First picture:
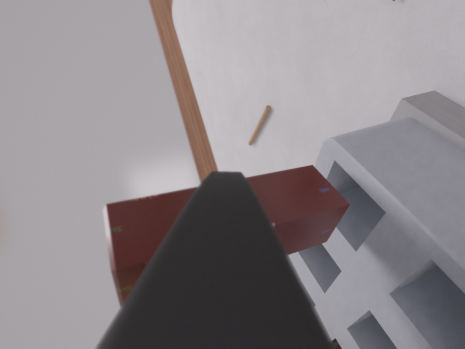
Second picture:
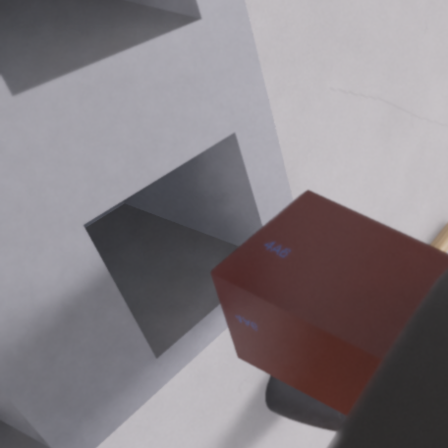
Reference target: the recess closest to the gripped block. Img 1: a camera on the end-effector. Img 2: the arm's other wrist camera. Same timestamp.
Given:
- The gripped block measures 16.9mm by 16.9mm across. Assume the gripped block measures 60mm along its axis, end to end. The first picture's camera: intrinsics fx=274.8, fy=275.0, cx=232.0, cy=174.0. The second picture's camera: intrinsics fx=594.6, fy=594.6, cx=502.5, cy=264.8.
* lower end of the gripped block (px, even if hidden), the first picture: (321, 202)
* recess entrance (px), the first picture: (345, 206)
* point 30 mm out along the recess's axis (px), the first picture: (261, 237)
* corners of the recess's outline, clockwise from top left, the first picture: (334, 159), (385, 212), (356, 252), (316, 202)
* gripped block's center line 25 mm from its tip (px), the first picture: (249, 221)
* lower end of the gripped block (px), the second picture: (267, 271)
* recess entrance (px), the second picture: (195, 245)
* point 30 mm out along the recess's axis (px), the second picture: (398, 322)
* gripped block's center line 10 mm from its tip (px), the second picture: (332, 303)
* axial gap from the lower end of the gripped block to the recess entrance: 8.5 mm
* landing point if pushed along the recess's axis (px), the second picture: (216, 252)
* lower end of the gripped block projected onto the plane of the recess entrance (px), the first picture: (343, 194)
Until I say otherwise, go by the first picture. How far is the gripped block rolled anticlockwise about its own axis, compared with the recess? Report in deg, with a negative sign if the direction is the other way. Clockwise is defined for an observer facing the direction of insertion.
2.5
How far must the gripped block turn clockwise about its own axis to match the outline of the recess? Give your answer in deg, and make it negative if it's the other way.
2.5
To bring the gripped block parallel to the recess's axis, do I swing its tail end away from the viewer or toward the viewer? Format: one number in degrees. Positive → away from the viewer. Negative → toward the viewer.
7.2
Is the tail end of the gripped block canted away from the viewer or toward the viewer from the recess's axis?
toward
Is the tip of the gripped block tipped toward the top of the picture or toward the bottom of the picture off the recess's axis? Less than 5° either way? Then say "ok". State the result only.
ok
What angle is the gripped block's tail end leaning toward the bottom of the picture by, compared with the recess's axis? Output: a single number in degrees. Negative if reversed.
-3.7
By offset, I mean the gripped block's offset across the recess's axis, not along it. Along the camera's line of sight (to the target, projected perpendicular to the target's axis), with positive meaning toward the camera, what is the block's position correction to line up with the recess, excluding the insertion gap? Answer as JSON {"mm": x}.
{"mm": -1.6}
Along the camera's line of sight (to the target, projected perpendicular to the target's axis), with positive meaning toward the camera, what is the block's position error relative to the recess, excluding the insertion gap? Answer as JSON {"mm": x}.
{"mm": 1.6}
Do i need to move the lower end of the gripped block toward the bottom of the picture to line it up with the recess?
yes
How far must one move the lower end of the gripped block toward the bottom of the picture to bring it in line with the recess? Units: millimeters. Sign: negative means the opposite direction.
3.5
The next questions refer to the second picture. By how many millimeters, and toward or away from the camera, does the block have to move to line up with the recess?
3.9 mm toward the camera.
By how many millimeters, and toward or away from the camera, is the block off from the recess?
3.9 mm away from the camera.
